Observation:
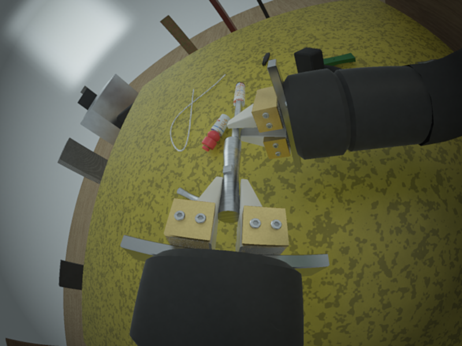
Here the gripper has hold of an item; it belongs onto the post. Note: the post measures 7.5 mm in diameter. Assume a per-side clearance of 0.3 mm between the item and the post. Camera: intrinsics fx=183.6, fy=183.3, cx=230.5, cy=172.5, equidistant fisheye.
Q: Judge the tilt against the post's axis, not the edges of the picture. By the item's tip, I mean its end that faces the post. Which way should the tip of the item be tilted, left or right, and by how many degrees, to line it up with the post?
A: Right, 2 degrees
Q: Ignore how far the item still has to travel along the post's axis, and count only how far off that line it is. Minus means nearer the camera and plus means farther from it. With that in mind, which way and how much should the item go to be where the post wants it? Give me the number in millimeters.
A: +2.0 mm
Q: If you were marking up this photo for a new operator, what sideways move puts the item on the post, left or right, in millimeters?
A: Right, 2.1 mm
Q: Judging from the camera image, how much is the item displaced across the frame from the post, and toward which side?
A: 2.1 mm toward the left
